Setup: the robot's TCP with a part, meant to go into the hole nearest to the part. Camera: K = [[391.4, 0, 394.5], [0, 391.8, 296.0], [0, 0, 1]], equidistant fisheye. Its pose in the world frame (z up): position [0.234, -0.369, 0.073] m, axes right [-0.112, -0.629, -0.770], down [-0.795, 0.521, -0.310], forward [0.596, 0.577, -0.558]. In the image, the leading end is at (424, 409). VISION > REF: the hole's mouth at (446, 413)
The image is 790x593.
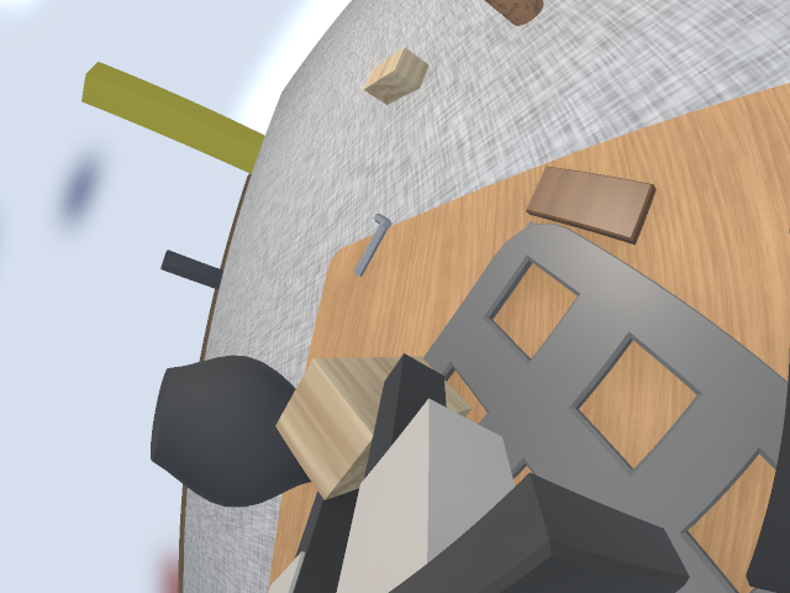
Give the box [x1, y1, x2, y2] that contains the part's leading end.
[382, 356, 472, 460]
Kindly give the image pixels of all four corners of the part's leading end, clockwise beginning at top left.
(420, 356), (472, 408), (428, 460), (382, 408)
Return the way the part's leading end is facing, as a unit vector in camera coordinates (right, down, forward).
[0.60, 0.11, 0.79]
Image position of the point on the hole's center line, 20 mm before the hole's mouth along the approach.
(398, 404)
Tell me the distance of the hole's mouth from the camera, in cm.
12.6 cm
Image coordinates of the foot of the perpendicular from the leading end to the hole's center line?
(415, 407)
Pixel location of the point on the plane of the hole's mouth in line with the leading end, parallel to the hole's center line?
(455, 414)
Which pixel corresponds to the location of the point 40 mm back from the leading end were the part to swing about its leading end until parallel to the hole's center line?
(297, 382)
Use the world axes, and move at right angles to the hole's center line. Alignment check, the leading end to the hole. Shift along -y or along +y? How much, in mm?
+y, 3.5 mm
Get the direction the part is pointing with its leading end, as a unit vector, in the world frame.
[0.32, 0.13, -0.94]
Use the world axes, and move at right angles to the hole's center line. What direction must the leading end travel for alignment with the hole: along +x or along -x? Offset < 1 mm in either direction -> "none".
+x
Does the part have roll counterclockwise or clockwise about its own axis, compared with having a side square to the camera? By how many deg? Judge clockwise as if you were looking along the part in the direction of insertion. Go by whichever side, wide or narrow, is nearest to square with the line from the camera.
Counterclockwise, 34°
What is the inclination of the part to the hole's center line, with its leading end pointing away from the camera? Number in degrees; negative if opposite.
+16
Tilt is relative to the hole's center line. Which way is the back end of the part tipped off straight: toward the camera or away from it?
The back end is tipped toward the camera.
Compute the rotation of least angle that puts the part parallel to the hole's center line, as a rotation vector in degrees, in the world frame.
[-8, 19, 0]
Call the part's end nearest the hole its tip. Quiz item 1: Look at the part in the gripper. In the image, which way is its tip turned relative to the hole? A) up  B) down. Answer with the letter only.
A
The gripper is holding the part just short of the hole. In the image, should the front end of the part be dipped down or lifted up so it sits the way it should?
down
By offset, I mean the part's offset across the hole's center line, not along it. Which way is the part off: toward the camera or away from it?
Toward the camera, 3.9 mm.
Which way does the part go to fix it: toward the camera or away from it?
Away from the camera, 3.9 mm.
